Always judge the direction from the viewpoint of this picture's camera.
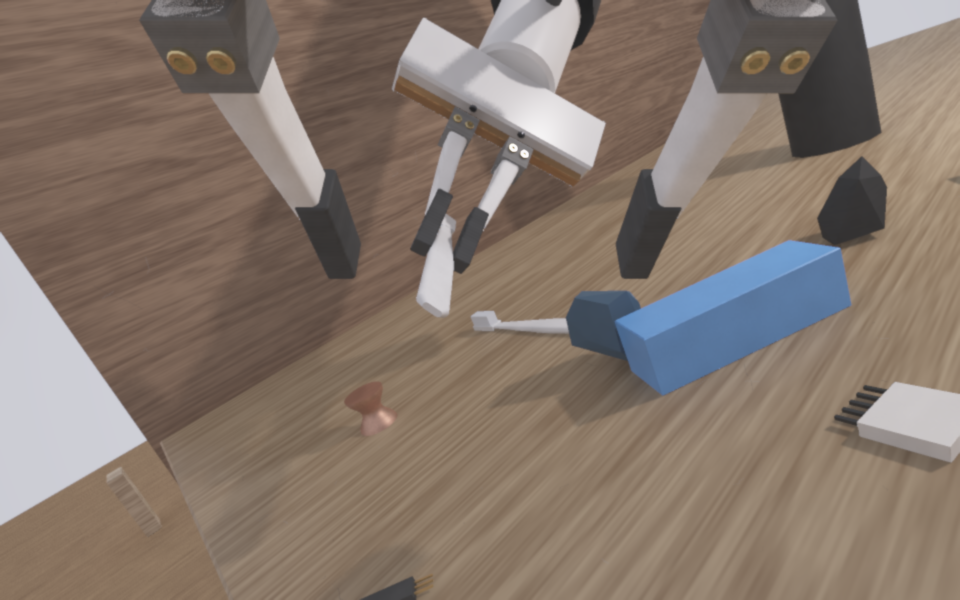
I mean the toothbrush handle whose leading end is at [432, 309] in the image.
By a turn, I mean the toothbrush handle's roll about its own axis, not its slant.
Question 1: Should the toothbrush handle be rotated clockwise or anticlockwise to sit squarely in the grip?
anticlockwise
